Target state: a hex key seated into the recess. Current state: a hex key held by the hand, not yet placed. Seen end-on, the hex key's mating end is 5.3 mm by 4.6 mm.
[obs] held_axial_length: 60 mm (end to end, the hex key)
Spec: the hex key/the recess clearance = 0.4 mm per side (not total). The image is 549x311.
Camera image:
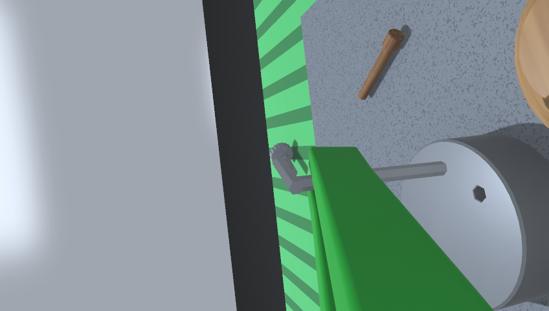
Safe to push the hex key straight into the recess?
Not yet. Tilt the hex key's back end 4 degrees towards the camera, pivoting on its tip. Shift the hex key 11.5 mm down in the image and 2.7 mm away from the camera. Then push it straight in.
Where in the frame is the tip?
(443,168)
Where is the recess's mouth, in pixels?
(479,193)
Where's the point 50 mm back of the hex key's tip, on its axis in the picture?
(313,182)
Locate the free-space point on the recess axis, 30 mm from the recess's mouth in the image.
(411,205)
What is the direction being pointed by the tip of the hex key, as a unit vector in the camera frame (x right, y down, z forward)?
[0.97, -0.09, 0.23]
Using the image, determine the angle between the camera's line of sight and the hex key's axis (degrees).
55 degrees
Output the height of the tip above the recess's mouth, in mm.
15.6 mm
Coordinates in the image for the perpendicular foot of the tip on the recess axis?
(445,199)
